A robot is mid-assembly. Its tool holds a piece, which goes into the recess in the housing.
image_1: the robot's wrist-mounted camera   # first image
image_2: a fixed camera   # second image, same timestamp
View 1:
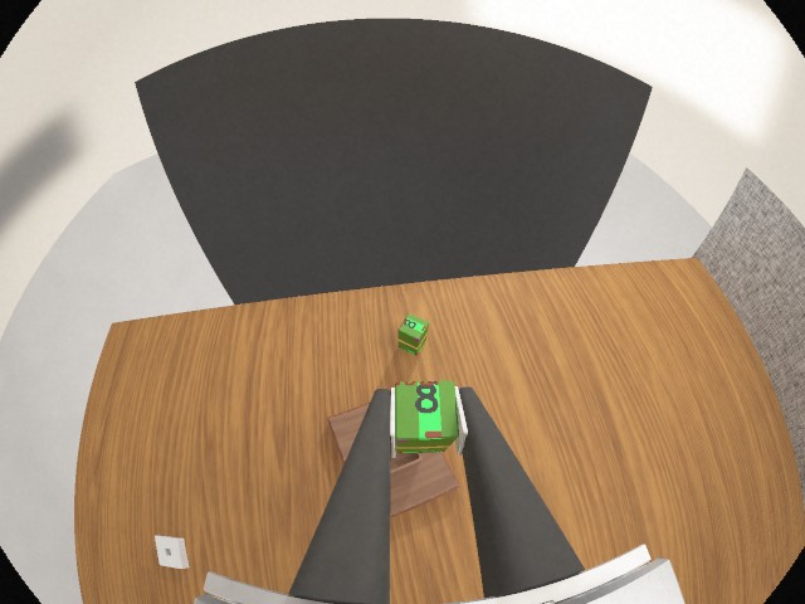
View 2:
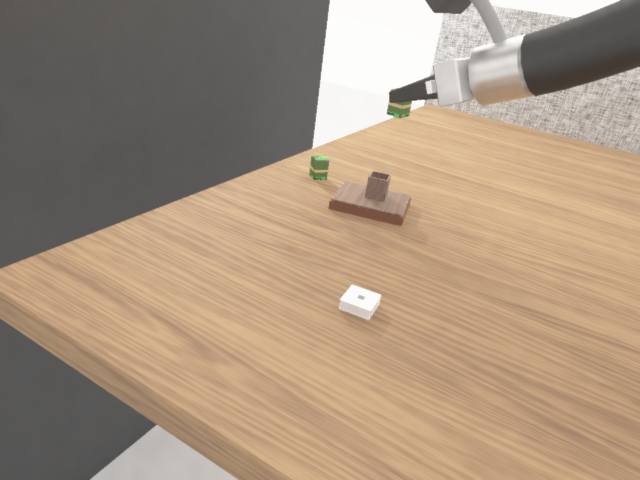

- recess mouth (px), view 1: (398, 450)
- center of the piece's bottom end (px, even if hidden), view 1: (420, 429)
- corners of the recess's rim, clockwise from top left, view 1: (377, 442), (406, 430), (420, 458), (389, 470)
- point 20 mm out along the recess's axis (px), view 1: (398, 445)
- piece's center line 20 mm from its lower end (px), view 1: (424, 417)
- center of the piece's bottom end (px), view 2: (397, 115)
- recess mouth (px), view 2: (379, 175)
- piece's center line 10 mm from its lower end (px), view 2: (399, 107)
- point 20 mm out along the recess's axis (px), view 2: (382, 160)
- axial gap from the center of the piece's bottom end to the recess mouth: 76.3 mm
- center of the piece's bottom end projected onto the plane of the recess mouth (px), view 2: (386, 175)
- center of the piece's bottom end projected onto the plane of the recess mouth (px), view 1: (411, 455)

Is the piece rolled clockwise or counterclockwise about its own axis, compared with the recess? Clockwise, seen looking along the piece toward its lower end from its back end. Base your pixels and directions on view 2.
clockwise

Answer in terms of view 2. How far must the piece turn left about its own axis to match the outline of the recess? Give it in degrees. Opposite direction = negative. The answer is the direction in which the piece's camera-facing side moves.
-23

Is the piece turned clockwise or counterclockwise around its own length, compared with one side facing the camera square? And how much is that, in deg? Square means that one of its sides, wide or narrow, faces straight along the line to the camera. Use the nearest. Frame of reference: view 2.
30° clockwise

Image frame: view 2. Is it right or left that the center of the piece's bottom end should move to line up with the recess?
left

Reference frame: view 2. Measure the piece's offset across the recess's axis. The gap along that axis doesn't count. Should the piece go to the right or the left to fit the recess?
It should go to the left.

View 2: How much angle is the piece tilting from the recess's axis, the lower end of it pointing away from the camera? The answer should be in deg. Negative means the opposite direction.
1

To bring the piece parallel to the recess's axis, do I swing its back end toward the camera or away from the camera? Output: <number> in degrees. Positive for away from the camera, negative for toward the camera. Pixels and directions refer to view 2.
1

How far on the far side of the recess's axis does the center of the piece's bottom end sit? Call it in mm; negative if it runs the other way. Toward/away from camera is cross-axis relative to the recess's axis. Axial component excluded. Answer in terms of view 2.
5.8

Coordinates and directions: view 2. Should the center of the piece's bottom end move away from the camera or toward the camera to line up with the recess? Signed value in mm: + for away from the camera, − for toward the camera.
-5.8
